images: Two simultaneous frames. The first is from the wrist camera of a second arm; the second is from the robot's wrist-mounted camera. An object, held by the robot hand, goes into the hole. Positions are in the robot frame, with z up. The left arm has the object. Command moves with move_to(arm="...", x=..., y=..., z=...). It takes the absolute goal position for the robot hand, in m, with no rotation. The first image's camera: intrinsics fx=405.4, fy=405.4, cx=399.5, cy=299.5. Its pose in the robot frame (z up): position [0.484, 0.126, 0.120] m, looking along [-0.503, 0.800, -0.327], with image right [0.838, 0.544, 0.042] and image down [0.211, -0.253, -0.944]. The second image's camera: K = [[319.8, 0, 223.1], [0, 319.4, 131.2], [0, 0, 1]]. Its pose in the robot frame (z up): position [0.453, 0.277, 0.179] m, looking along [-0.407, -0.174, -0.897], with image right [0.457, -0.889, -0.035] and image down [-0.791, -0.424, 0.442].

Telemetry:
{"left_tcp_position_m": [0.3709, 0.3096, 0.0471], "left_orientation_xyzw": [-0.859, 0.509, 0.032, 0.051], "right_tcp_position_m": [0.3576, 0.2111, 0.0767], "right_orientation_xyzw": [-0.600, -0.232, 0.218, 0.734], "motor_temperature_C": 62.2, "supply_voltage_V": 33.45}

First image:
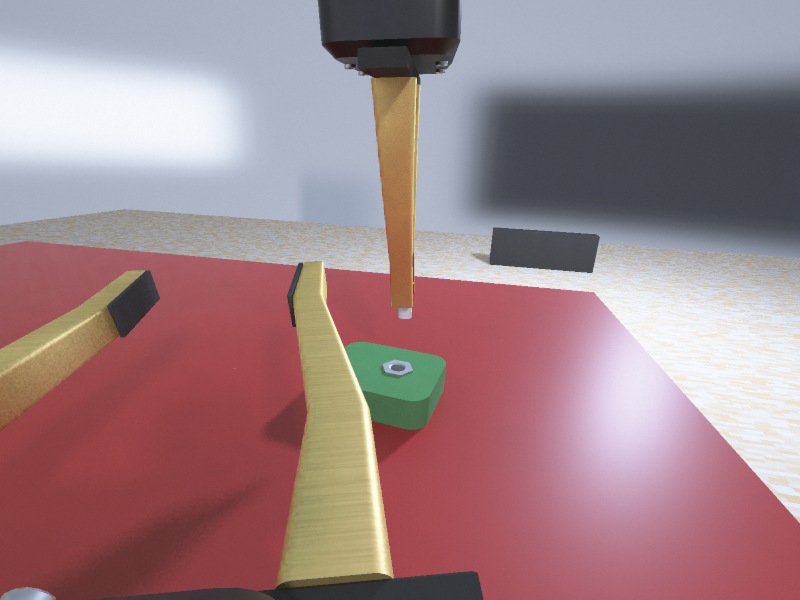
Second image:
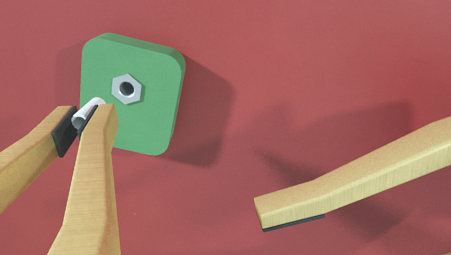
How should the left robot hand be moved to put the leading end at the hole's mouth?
move_to(arm="left", x=0.3705, y=0.3050, z=0.0167)
